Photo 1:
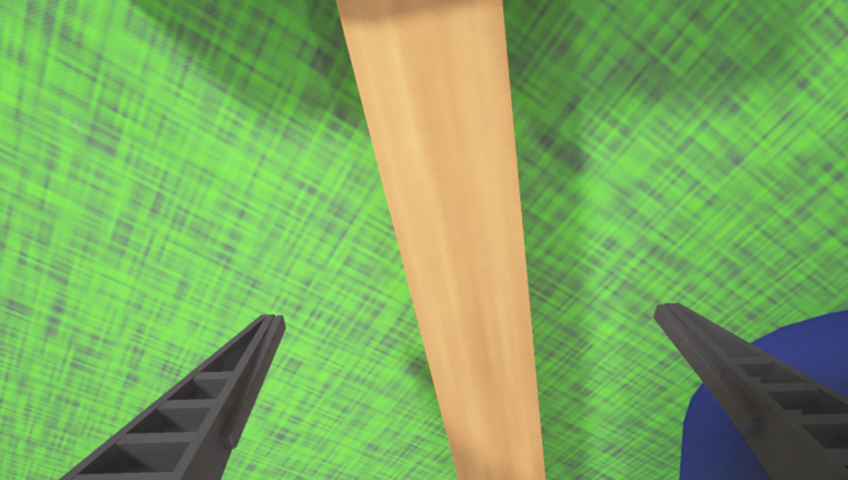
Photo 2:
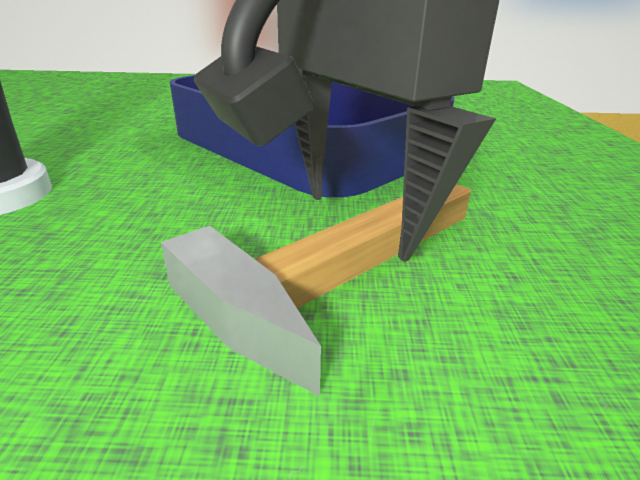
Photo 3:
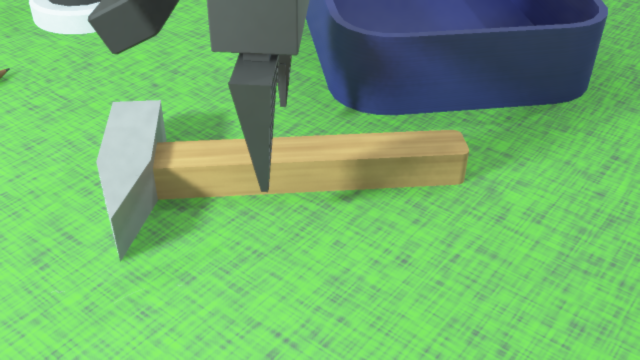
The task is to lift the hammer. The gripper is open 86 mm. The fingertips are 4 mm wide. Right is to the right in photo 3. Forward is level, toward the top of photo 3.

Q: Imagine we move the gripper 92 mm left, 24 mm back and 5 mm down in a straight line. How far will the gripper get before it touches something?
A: About 77 mm
